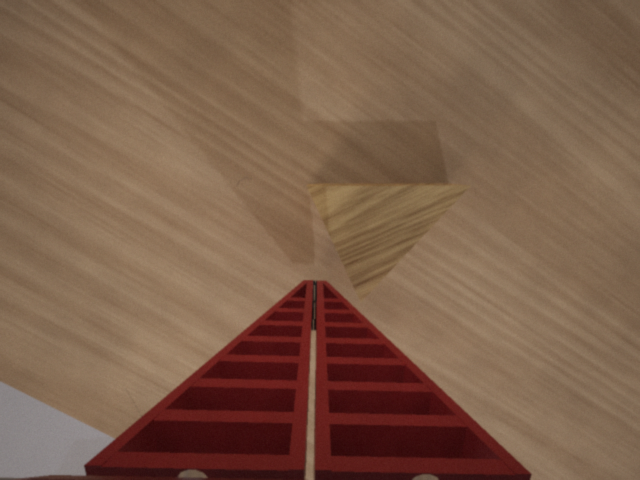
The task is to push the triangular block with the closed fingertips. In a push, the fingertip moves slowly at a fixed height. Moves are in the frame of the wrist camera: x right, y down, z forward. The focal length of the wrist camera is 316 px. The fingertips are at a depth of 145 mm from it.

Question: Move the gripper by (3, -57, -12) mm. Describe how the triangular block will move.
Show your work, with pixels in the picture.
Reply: The push goes from (314, 290) to (321, 160).
In the picture, it goes mostly up.
The center of mass is at (374, 222).
The push's line passes left of the center of mass.
Pushing up, left of the center of mass, turns it clockwise.
Answer: It slides, and turns clockwise by about 25° (seen from above).

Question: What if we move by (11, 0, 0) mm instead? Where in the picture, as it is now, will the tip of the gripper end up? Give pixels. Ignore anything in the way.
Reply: (338, 290)
